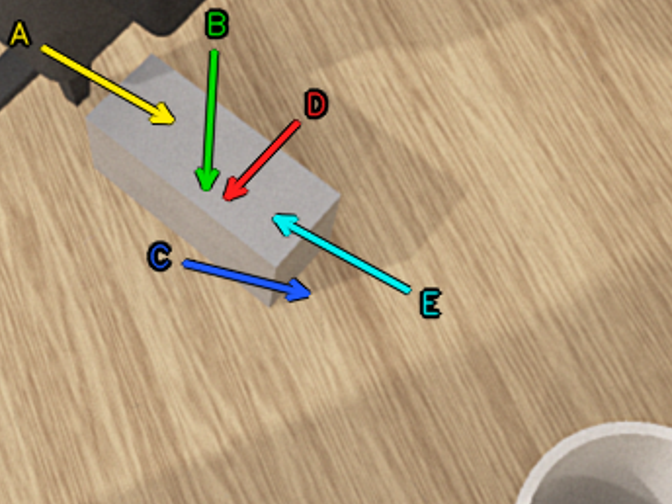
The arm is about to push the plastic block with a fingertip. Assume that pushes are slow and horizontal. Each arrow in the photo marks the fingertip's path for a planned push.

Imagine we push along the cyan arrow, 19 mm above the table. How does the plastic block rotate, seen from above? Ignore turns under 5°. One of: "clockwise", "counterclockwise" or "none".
none

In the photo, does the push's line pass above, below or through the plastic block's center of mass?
Through it

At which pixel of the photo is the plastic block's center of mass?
(210, 180)

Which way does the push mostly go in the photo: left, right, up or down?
left

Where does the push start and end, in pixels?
From (407, 290) to (277, 218)
